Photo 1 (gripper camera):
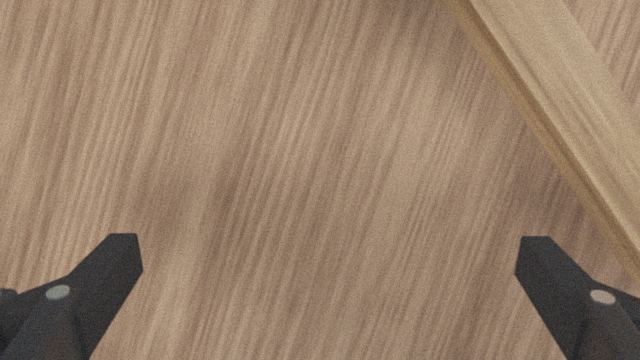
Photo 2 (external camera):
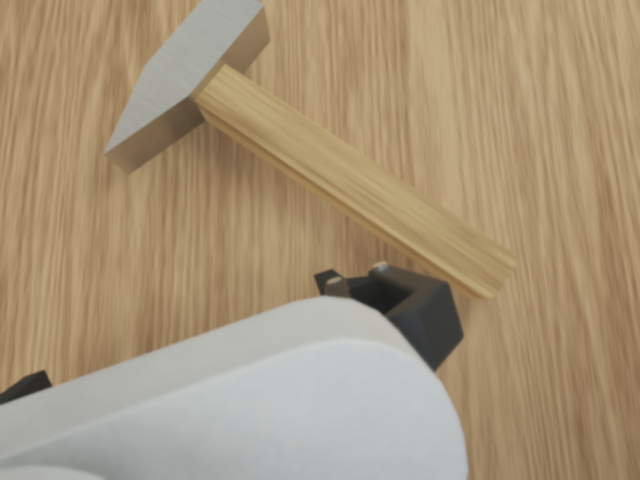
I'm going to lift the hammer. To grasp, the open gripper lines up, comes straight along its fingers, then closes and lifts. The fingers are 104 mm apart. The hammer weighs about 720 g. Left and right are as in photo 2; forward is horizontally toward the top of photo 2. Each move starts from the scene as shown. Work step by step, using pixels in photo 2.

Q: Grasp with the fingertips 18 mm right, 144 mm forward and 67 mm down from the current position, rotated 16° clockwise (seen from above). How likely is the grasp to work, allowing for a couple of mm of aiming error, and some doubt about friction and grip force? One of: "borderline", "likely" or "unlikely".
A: Open fingertips: (180, 90) and (355, 80)
Their height above the table: 5 mm
Way in: a finger hits the hammer at (151, 93).
Answer: unlikely

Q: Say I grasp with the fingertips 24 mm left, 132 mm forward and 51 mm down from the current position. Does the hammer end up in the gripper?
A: Open fingertips: (95, 117) and (276, 59)
Their height above the table: 21 mm
Way in: clear.
The fingers overlap it by 12 mm from their tips.
They meet a corner or a slope.
That's too steep for friction to hold.
Answer: No.
